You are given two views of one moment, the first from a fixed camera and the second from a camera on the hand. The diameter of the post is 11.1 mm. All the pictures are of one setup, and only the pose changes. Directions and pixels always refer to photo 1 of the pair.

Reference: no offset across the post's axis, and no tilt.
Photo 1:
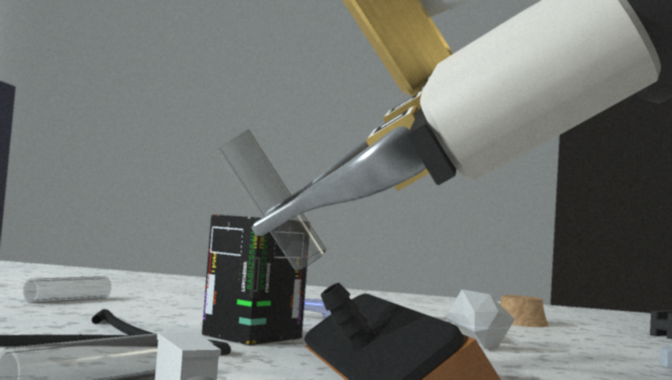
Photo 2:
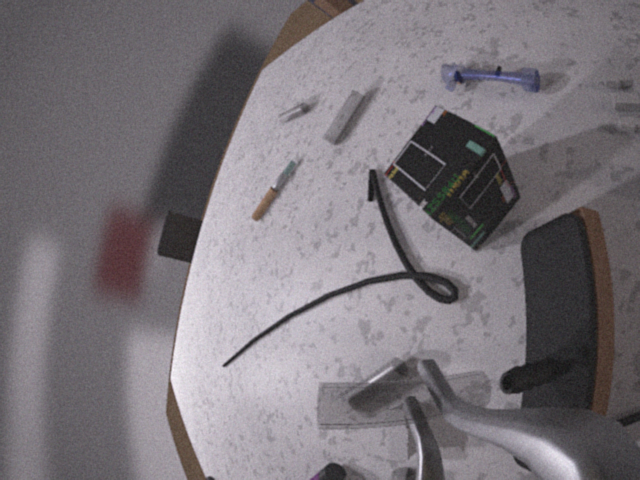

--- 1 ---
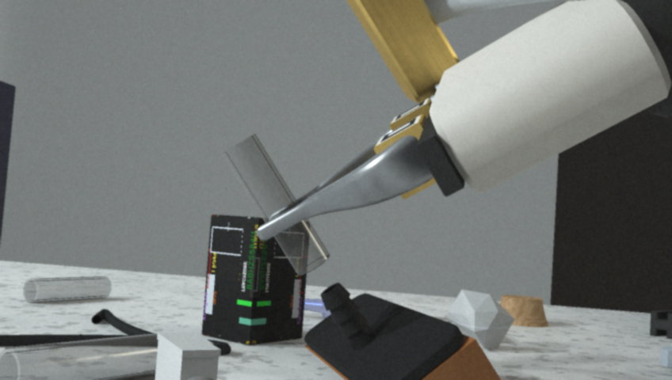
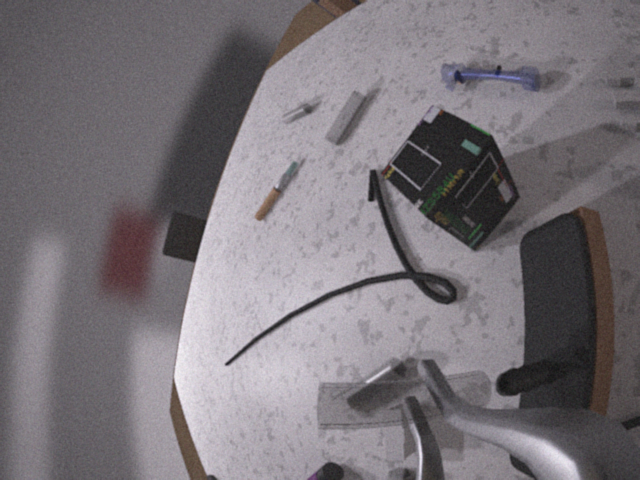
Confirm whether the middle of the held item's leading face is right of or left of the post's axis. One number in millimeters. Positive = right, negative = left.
0

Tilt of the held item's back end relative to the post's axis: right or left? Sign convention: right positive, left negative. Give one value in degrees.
1

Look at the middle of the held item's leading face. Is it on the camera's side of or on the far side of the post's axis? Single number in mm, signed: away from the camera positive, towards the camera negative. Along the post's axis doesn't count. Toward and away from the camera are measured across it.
0

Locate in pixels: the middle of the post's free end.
(330,289)

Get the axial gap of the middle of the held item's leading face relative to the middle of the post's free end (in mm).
11 mm

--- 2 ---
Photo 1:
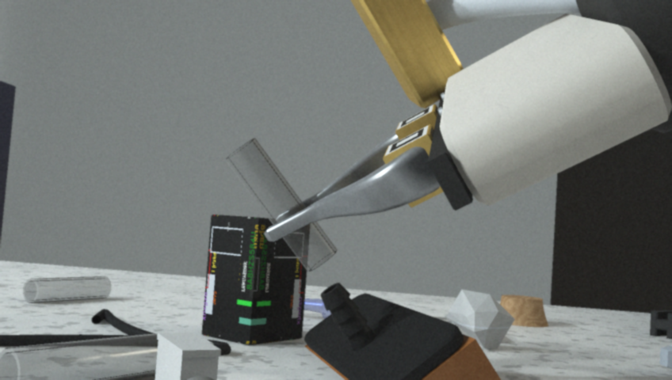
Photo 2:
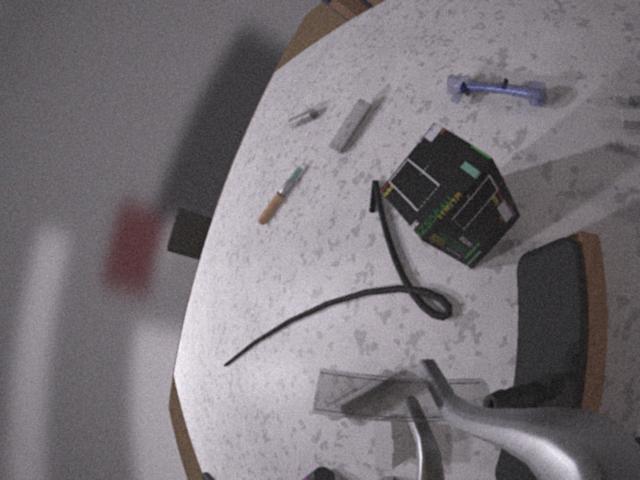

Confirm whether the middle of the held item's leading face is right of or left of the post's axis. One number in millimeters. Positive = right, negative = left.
4

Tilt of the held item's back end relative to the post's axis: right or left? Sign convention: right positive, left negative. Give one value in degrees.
-3

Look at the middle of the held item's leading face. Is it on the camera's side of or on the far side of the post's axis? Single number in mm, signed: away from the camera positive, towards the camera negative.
6

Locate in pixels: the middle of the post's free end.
(330,289)

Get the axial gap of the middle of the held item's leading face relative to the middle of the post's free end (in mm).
9 mm

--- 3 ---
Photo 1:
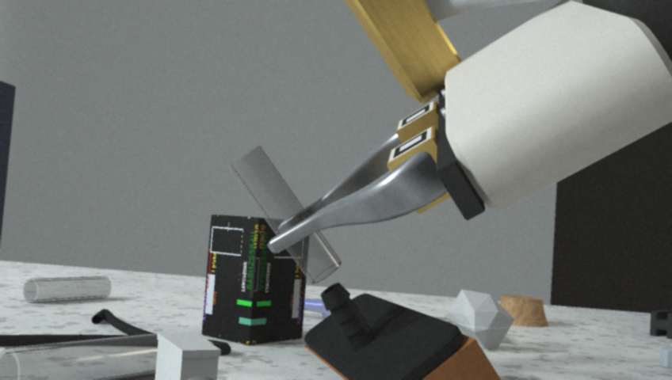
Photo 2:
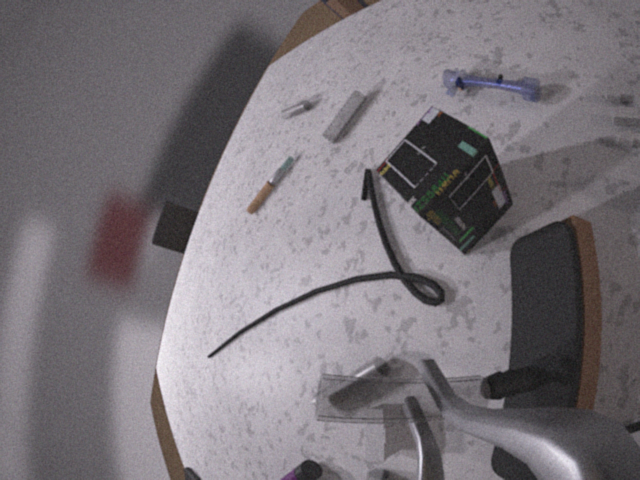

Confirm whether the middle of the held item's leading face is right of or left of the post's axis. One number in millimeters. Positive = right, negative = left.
2

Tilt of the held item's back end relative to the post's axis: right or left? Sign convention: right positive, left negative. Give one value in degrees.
-2

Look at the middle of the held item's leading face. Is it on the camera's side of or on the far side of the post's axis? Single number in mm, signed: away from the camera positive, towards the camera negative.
-1

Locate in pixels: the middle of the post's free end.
(330,289)

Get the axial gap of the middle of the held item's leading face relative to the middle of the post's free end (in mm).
6 mm

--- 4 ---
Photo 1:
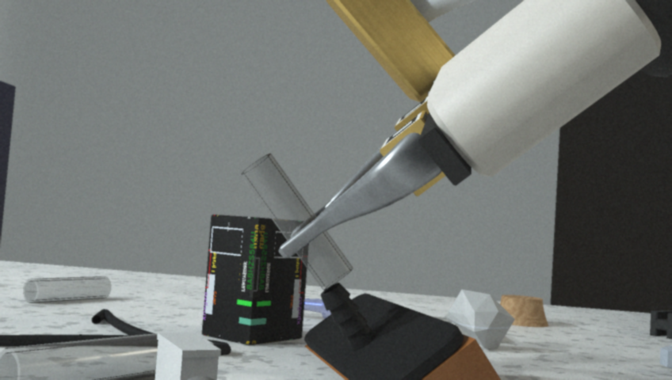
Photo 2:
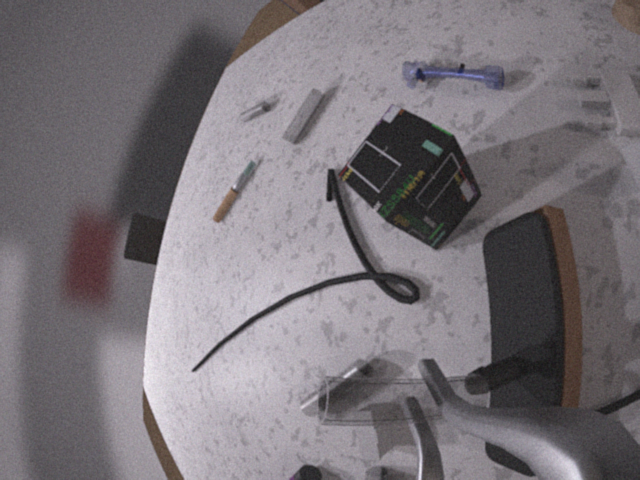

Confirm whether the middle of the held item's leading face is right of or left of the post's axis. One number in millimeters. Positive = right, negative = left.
5

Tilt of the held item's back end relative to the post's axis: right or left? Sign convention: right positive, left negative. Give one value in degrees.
-3

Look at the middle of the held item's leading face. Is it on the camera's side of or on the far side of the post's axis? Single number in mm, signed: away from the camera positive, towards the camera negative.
-2

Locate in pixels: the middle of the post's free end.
(330,289)

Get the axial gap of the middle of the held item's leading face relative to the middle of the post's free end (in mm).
2 mm

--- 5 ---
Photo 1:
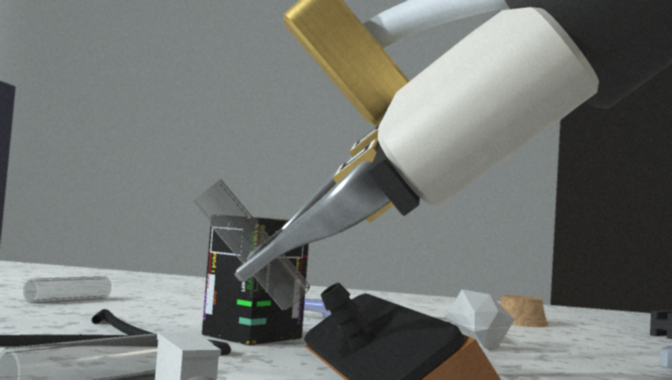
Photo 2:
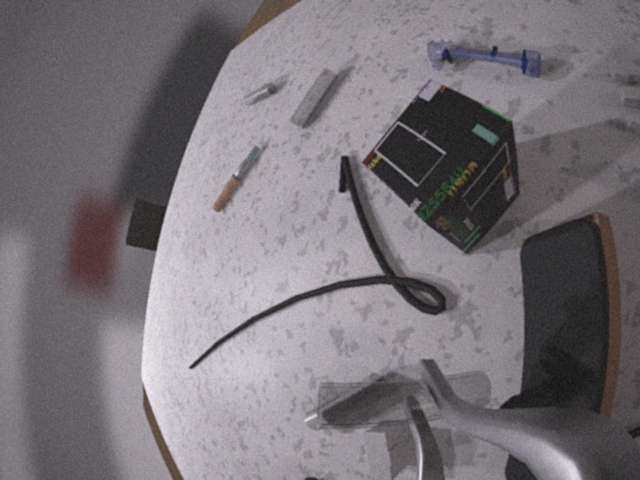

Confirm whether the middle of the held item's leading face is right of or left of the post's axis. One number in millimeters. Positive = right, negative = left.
-12

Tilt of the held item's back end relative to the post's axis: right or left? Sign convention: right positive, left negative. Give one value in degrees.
-7

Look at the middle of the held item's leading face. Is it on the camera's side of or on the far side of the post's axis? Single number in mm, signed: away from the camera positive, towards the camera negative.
6

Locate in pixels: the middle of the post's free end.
(330,289)

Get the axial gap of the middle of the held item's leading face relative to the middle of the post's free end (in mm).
3 mm
